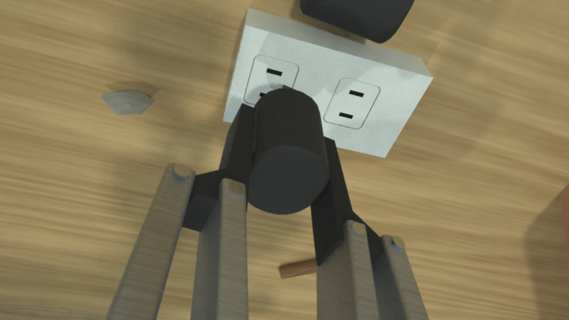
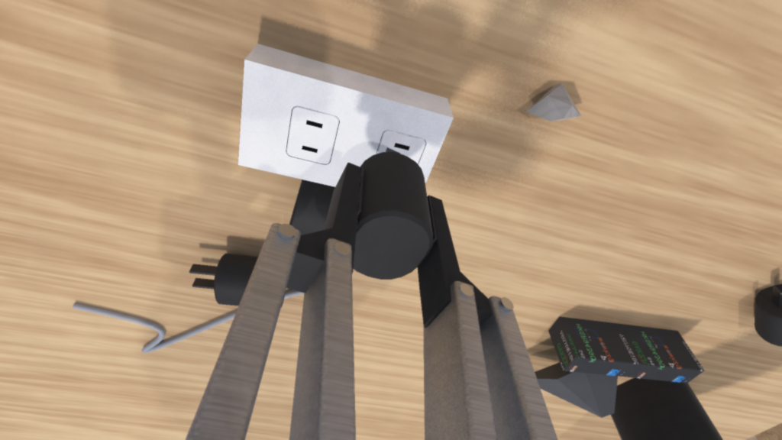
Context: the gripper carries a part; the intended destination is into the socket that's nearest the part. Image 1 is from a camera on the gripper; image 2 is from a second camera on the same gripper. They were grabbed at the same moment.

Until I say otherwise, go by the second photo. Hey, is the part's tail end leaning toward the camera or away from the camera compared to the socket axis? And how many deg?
0°
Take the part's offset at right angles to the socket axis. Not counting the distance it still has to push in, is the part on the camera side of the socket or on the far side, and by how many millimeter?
On the camera side, 3 mm.
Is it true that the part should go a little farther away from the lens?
Yes
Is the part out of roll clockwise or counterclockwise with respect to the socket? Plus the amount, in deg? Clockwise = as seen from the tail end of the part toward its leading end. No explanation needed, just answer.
clockwise, 10°
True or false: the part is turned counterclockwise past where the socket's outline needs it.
False
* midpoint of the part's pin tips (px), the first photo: x=282, y=99
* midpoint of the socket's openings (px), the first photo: x=270, y=84
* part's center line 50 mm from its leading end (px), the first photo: x=284, y=175
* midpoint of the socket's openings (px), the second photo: x=397, y=158
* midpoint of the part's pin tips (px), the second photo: x=386, y=162
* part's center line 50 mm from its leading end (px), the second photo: x=387, y=240
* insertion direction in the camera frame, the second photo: [-0.02, -0.64, 0.77]
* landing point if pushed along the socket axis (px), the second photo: x=386, y=153
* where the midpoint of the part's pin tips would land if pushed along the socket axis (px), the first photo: x=282, y=89
